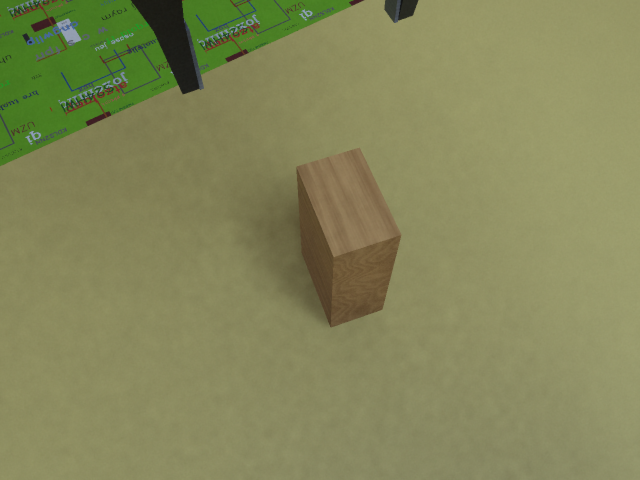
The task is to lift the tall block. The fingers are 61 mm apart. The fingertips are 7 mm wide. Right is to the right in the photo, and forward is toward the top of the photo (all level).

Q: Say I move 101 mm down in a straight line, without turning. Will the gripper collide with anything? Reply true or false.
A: false
